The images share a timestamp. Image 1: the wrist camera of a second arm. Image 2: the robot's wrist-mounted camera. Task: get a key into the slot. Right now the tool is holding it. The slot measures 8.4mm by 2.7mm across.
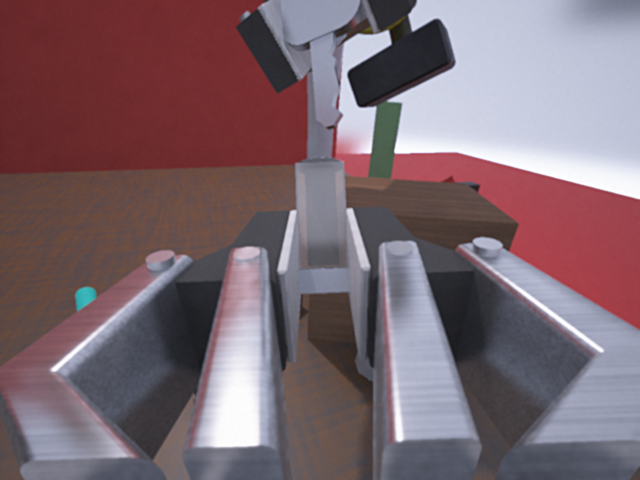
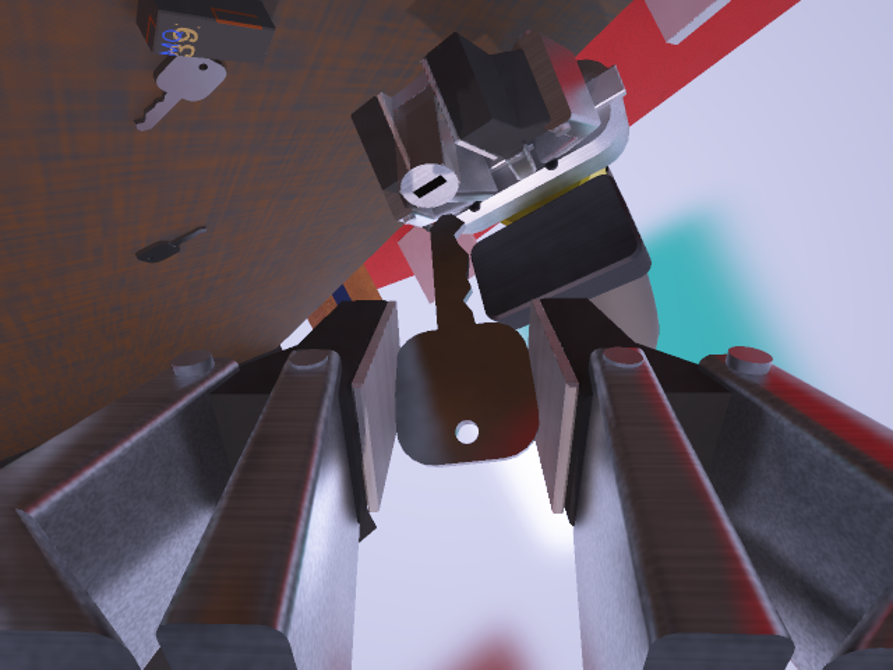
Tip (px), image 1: (330, 127)
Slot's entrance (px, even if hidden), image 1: (319, 167)
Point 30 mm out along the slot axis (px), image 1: (315, 69)
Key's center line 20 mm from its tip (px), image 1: (325, 62)
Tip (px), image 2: (447, 217)
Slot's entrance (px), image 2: (429, 186)
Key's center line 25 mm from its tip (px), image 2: (456, 318)
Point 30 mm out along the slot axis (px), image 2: (441, 294)
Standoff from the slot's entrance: 12 mm
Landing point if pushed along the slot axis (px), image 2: (442, 179)
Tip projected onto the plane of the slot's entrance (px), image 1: (332, 166)
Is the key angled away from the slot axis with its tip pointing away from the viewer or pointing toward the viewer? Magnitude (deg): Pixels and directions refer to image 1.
1 degree away
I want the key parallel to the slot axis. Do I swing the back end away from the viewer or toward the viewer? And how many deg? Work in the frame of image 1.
1 degree away
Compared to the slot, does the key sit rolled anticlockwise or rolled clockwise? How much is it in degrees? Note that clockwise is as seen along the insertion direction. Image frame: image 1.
24 degrees clockwise
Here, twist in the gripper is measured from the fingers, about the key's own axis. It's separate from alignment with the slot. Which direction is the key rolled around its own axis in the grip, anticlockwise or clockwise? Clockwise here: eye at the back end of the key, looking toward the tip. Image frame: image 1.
Anticlockwise
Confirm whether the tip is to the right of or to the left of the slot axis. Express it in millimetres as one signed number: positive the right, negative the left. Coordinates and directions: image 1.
4
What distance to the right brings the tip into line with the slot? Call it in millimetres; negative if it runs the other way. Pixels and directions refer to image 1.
-4
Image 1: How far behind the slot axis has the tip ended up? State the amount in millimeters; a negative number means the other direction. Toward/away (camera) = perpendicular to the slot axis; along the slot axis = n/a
0
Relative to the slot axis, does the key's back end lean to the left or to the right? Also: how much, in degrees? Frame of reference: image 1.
2 degrees left
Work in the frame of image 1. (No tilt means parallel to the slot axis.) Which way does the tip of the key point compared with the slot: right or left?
Right
